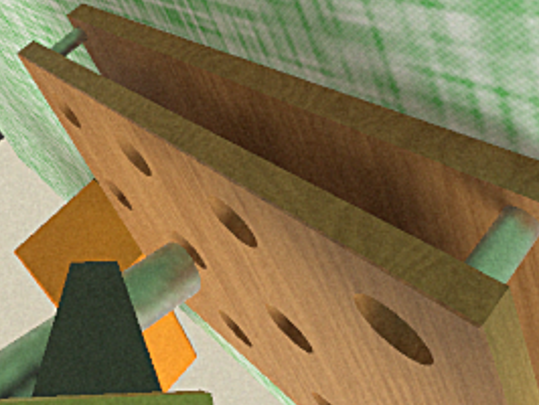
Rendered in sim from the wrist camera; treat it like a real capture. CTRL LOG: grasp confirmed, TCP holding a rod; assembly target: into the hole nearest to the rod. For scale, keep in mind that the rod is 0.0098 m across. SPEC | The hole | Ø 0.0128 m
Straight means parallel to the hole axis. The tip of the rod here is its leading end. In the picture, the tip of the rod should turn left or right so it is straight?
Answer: left
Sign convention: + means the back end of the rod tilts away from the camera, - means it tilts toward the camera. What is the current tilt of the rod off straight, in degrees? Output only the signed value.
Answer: -19
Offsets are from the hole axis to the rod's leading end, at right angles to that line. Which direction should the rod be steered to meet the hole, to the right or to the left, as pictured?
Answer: It should be steered to the right.
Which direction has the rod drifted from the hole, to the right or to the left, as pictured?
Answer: It has drifted to the left.
